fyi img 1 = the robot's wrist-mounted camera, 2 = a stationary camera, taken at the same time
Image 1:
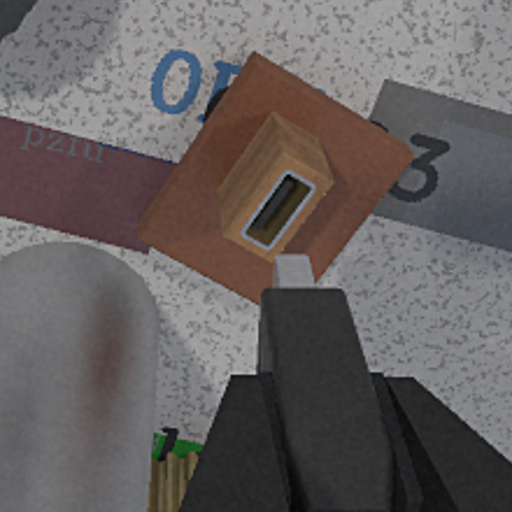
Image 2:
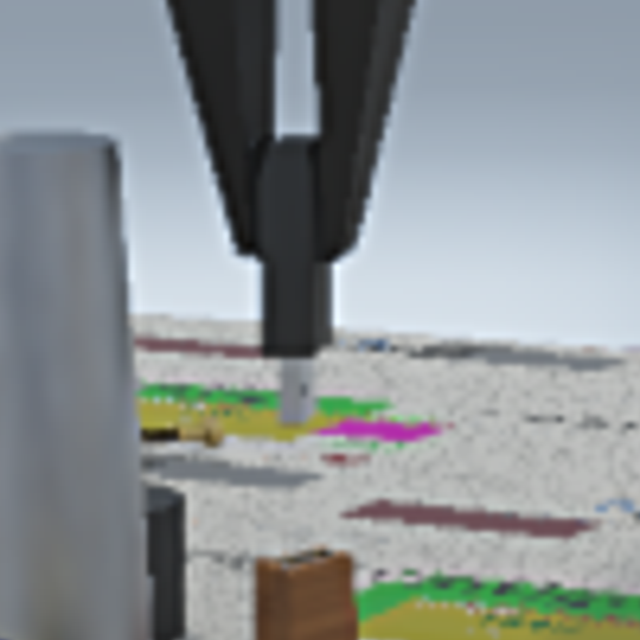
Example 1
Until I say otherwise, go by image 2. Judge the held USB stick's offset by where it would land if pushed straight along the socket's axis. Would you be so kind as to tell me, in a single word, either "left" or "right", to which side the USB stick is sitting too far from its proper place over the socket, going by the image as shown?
left
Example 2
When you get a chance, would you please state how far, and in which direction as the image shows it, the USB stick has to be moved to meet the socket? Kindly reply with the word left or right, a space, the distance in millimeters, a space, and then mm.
right 0.9 mm
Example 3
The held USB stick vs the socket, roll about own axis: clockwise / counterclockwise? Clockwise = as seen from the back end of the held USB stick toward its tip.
counterclockwise
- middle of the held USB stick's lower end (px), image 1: x=288, y=293
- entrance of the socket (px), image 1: x=277, y=210
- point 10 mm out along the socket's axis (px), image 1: x=284, y=239
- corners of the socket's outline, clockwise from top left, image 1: x=287, y=173, x=312, y=187, x=268, y=247, x=243, y=233
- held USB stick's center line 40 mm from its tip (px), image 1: x=330, y=498
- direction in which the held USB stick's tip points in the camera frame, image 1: [0.01, -0.45, 0.89]
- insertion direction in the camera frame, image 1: [0.01, -0.45, 0.89]
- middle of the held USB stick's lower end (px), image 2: x=298, y=418
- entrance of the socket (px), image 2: x=304, y=557
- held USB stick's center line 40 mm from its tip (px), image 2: x=295, y=188
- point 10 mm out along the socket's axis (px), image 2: x=303, y=502
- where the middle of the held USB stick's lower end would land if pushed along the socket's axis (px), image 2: x=299, y=558
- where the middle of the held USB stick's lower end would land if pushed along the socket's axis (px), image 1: x=272, y=213
